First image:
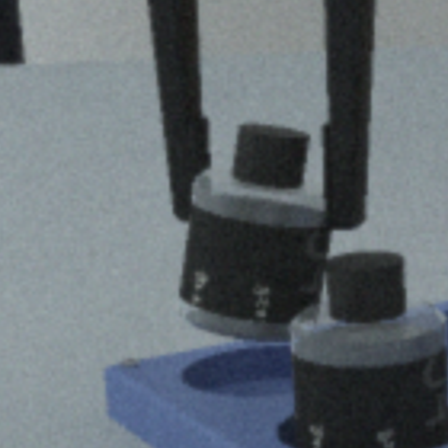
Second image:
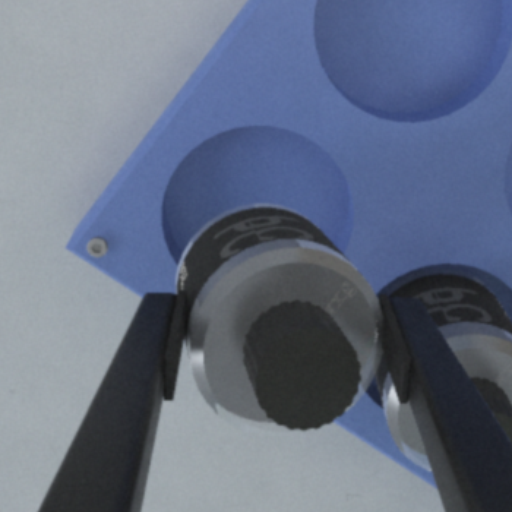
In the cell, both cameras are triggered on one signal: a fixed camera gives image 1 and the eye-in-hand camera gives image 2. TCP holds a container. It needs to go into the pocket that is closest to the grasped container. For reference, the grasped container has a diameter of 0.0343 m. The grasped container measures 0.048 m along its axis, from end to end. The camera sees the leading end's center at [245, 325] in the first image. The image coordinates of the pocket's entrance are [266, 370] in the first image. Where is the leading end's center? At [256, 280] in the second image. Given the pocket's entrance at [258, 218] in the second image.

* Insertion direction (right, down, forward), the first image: [0.08, 0.94, 0.34]
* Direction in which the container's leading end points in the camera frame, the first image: [-0.13, 0.94, 0.32]
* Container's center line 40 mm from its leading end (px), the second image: [298, 359]
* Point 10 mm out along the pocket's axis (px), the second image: [258, 235]
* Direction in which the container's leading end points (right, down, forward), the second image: [-0.23, -0.16, 0.96]
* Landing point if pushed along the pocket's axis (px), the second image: [256, 253]
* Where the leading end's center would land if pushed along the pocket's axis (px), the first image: [249, 379]
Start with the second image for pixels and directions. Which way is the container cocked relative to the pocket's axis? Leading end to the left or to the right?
Left
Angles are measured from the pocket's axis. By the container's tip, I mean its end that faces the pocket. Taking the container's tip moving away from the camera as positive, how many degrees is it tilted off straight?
6.8°
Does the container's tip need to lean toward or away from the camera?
It needs to lean toward the camera.
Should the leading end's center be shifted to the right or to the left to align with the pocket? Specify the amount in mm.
Right, 0.6 mm
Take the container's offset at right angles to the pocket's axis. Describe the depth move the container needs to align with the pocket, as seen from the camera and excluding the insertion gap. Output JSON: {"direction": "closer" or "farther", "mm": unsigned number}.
{"direction": "closer", "mm": 8.5}
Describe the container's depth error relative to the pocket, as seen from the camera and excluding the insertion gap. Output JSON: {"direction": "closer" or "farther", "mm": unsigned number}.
{"direction": "farther", "mm": 8.5}
